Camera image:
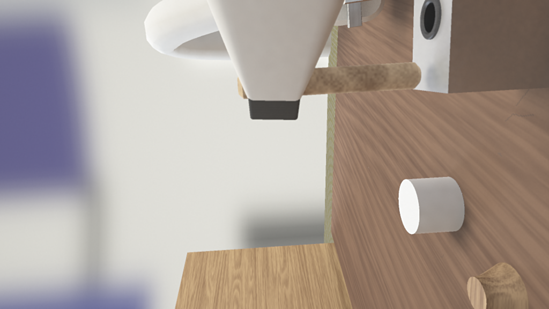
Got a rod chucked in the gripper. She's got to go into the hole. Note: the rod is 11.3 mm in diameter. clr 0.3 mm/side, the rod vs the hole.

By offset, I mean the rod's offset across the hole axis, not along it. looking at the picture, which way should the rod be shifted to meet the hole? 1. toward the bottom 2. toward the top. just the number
2
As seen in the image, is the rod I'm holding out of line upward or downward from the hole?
downward
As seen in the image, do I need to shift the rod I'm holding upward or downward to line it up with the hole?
upward
